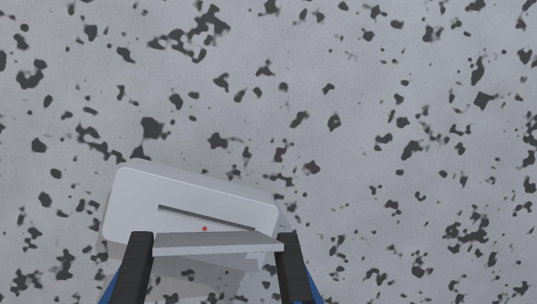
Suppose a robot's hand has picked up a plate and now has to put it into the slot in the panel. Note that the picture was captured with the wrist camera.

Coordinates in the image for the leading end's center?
[208, 234]

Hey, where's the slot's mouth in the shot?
[207, 219]

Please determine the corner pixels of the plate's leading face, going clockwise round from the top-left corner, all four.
[156, 232], [257, 230], [257, 236], [156, 239]

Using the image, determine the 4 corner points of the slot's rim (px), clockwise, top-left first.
[158, 204], [255, 228], [253, 234], [157, 210]

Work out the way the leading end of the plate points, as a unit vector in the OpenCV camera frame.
[-0.27, 0.10, 0.96]

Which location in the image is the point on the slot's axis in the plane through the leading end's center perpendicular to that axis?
[206, 222]

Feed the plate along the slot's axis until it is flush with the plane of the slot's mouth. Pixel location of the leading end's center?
[209, 231]

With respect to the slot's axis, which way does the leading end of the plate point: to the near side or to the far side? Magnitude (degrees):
18.9° to the far side

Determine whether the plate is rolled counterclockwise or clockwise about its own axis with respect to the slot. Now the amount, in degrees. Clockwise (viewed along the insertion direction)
13.3° counterclockwise

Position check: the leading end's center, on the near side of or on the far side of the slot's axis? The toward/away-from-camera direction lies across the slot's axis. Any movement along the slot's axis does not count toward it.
Far side

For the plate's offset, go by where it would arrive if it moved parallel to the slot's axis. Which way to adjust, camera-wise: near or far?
Near.

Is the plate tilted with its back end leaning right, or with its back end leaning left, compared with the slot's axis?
Right

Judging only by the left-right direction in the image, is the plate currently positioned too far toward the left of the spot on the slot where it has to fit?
No

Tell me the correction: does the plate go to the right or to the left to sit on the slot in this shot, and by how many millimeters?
To the left, 1 millimeter
